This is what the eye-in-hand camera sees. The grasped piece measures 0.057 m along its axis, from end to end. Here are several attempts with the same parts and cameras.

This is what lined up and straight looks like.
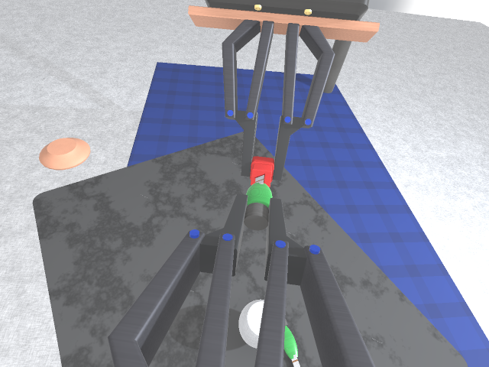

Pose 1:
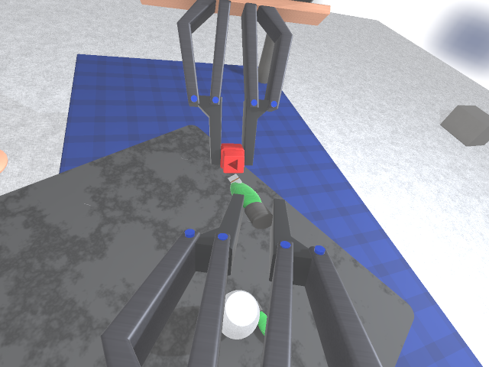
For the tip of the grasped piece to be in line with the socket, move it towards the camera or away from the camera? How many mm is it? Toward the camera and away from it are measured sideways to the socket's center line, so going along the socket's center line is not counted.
9.4 mm towards

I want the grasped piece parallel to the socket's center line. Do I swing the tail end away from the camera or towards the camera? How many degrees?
3 degrees towards
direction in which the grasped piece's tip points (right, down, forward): [-0.34, -0.44, 0.83]

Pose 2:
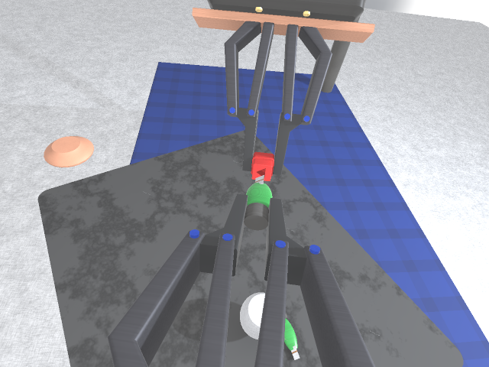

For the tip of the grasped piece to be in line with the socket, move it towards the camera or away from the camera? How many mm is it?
0.1 mm towards

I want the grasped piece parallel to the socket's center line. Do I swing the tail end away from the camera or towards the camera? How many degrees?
0 degrees
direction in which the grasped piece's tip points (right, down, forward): [0.11, -0.44, 0.89]

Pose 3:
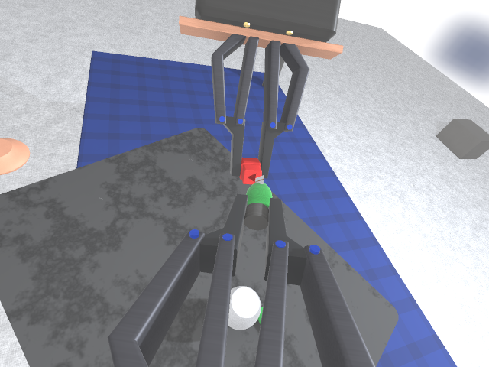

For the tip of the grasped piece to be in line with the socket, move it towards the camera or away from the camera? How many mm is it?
9.2 mm away

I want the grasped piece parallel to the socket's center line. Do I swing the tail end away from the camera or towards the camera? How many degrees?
7 degrees away
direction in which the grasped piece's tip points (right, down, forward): [0.11, -0.44, 0.89]

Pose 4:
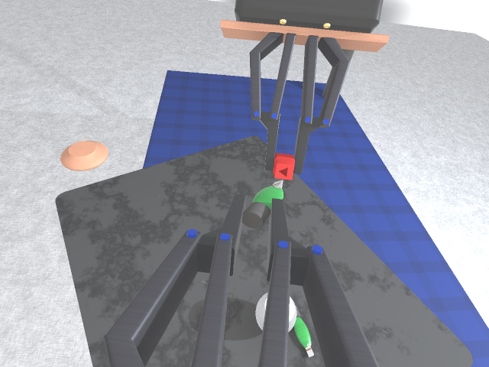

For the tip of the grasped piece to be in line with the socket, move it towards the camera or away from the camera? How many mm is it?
2.3 mm away

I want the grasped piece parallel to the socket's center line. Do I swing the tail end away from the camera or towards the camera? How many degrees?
4 degrees away
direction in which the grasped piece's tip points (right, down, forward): [0.39, -0.36, 0.85]

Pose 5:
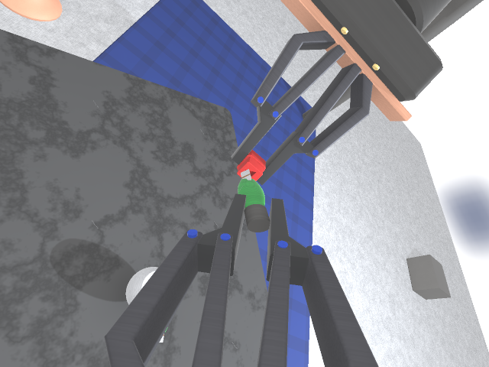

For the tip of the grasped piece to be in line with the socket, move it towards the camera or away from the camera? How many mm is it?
0.8 mm away

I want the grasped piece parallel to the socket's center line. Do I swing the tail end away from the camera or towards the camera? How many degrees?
4 degrees towards
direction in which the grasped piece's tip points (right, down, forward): [-0.13, -0.54, 0.83]

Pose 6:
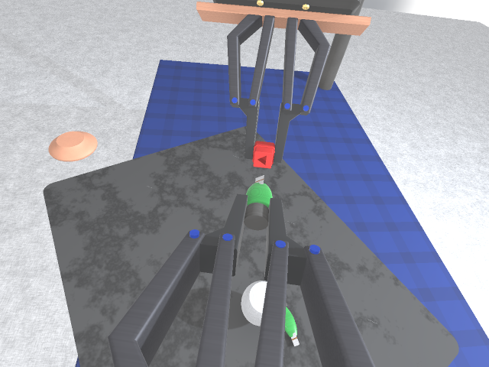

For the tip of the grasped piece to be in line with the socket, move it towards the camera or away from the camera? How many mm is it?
5.7 mm towards

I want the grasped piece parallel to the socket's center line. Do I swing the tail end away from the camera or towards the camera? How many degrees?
0 degrees
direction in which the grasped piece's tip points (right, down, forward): [0.11, -0.44, 0.89]
